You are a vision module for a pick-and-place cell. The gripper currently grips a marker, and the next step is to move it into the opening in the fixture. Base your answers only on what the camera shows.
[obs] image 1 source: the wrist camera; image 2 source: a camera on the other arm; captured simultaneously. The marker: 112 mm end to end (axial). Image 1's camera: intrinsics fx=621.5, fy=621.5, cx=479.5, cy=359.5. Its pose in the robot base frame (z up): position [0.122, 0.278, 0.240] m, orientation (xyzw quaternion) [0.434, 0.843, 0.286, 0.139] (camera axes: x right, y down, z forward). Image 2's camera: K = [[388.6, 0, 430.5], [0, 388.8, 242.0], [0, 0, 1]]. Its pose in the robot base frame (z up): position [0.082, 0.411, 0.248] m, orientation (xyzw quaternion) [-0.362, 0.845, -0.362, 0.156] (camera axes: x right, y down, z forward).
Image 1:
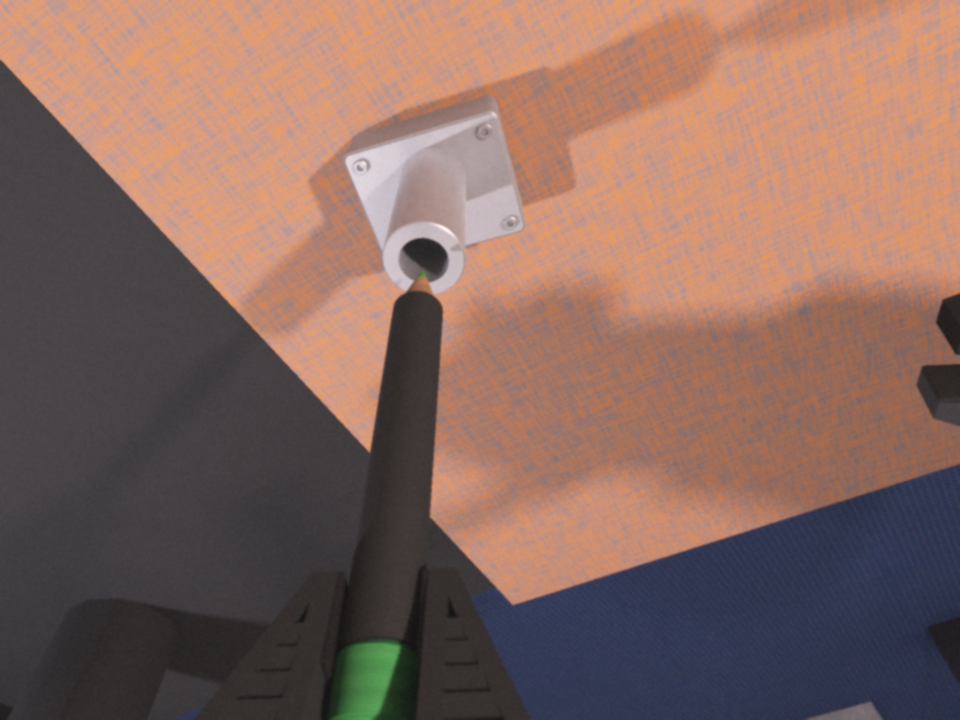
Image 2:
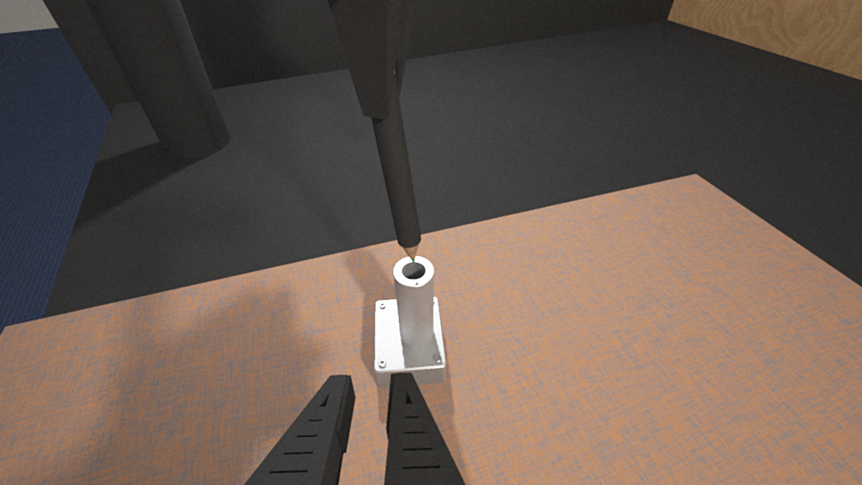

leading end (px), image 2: [413, 261]
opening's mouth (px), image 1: [423, 260]
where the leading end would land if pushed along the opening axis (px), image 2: [413, 270]
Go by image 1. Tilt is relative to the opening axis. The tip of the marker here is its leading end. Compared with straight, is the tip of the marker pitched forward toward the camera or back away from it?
The tip is pitched forward toward the camera.
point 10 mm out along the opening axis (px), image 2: [413, 258]
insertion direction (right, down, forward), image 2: [0.00, 0.72, 0.69]
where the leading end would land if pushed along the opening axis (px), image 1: [423, 260]
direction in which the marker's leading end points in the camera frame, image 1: [0.00, -0.68, 0.73]
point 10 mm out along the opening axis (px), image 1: [421, 278]
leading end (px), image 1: [422, 273]
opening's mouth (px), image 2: [413, 270]
